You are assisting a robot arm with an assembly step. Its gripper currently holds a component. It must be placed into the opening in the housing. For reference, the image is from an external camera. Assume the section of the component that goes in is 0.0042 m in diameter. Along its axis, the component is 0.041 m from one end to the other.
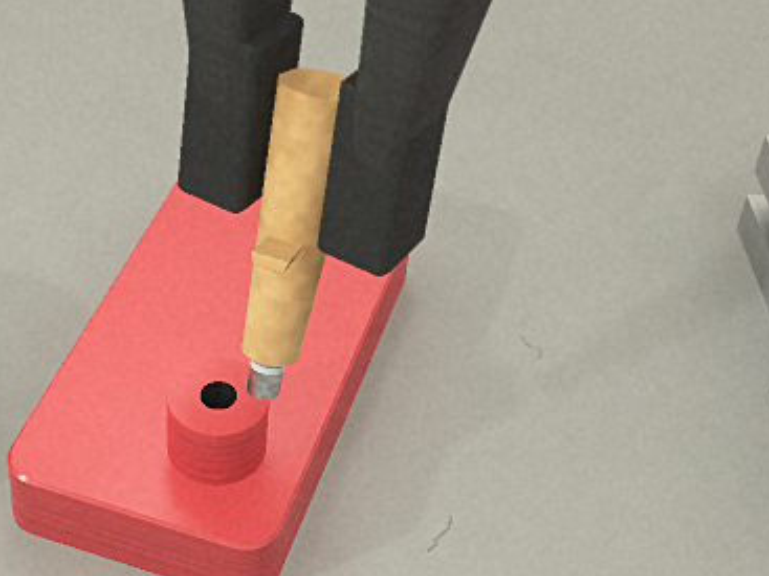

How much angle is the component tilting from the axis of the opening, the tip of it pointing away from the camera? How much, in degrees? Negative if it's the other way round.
-20

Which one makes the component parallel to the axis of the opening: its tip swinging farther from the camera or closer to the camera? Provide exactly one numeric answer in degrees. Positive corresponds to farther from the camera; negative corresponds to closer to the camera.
20

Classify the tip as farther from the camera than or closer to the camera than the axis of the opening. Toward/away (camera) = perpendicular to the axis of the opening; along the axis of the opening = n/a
closer

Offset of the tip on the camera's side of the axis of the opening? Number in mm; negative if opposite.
1.3

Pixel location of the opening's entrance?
(218, 395)

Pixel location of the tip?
(262, 392)

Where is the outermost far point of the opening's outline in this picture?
(219, 381)

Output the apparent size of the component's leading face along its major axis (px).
31 px

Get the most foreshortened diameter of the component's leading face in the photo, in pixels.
15 px

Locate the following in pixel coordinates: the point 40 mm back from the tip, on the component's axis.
(323, 88)

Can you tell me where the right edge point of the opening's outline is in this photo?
(237, 396)

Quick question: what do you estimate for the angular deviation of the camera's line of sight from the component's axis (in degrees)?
61 degrees

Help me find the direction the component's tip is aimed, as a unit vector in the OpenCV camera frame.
[-0.20, 0.92, 0.33]

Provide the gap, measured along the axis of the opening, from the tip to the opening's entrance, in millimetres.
2.3 mm

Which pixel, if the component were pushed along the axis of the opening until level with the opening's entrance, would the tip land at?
(261, 405)

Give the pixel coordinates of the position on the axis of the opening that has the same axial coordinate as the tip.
(218, 383)
